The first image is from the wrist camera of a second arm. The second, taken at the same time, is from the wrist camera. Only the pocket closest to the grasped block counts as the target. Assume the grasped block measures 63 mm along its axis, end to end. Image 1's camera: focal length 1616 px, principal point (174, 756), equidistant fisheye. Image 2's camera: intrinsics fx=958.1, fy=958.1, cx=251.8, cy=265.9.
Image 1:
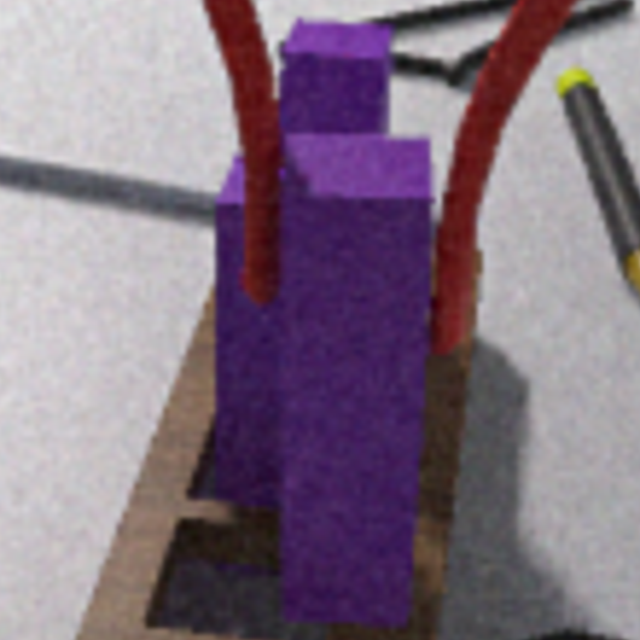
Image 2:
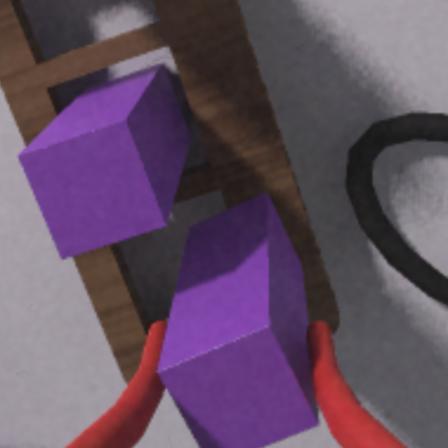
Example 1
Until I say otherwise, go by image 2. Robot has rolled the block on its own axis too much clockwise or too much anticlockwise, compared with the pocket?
anticlockwise
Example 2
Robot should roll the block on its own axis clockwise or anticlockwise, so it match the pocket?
clockwise
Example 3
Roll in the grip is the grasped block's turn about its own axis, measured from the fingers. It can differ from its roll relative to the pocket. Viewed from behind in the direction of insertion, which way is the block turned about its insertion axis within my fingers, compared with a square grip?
Anticlockwise
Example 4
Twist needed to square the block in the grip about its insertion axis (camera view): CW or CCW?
CW
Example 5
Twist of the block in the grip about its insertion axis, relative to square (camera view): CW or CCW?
CCW
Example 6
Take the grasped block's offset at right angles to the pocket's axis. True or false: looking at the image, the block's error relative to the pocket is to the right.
True
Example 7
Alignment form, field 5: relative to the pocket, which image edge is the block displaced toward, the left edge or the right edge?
Right edge
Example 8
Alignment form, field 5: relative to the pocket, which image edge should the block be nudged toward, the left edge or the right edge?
Left edge
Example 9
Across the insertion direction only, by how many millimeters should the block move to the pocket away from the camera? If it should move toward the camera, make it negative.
+5.9 mm
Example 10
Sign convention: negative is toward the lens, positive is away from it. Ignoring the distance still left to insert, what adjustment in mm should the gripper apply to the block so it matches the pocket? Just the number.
5.9
